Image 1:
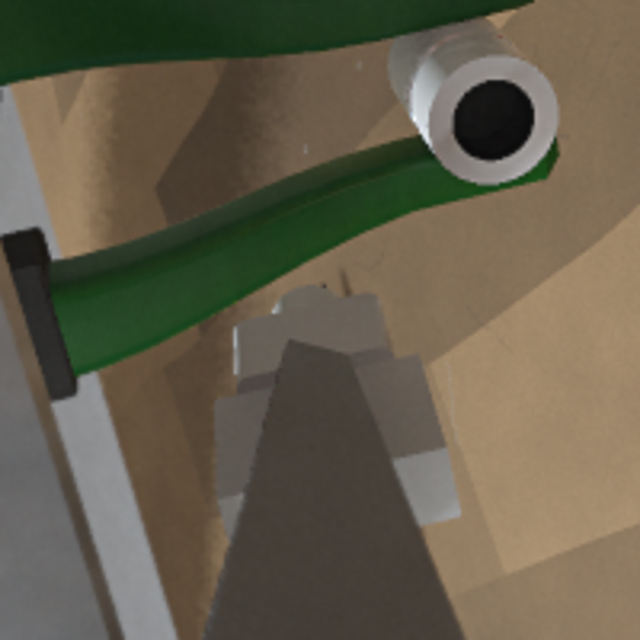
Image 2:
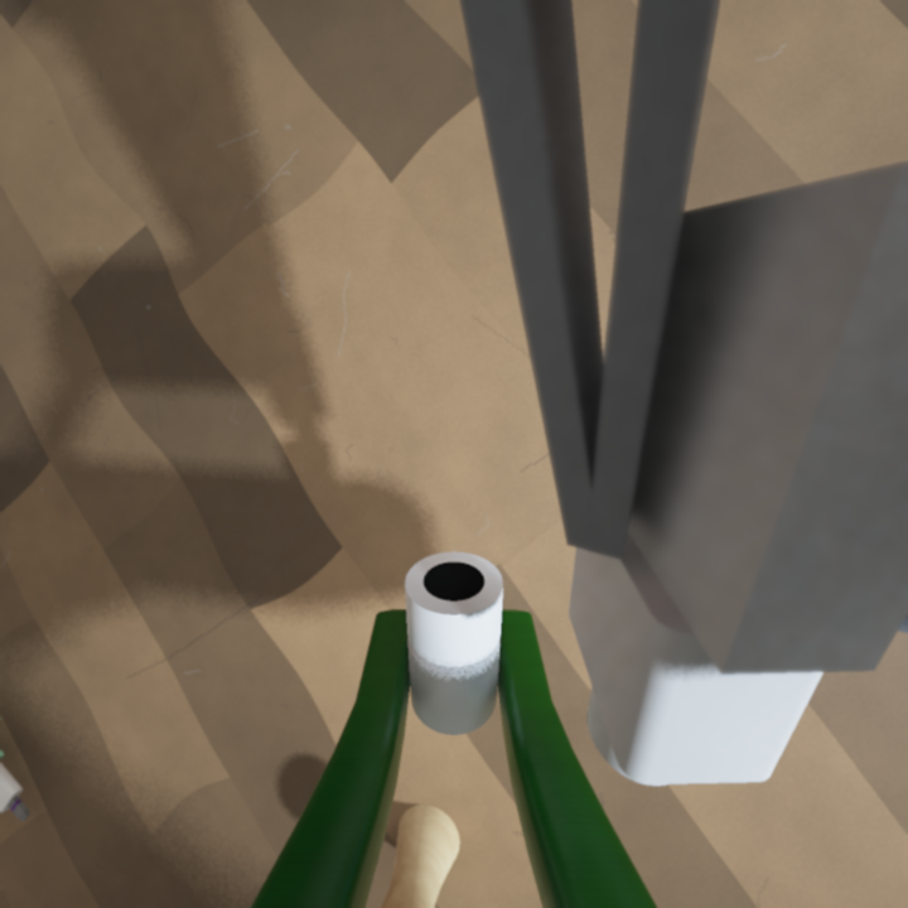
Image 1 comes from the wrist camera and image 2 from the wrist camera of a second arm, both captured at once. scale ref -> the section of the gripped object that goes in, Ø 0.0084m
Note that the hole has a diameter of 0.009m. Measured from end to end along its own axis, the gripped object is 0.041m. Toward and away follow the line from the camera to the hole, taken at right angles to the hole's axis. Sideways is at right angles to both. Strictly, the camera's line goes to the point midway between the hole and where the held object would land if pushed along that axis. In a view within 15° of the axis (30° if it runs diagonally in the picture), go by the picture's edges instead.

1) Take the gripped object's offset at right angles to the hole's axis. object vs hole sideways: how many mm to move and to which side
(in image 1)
27.3 mm, right
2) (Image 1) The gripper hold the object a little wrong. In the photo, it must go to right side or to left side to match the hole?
Right side
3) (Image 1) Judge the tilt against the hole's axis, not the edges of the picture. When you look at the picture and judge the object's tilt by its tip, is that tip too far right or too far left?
The tip is too far right.
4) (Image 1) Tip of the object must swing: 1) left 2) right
1
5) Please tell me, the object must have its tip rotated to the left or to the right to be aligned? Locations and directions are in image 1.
To the left.
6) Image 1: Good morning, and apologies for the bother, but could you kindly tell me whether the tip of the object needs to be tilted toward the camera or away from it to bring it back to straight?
Toward
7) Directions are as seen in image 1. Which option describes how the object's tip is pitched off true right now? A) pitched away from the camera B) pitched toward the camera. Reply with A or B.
A
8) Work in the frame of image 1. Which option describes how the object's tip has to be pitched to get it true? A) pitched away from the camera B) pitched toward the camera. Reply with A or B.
B
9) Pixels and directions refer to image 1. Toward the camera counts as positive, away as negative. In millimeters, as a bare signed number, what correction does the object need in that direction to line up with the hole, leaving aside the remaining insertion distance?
9.3
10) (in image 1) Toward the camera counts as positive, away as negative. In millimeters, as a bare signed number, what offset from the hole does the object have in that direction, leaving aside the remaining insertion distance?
-9.3
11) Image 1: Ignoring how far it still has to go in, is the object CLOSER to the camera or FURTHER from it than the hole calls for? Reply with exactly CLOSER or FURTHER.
FURTHER
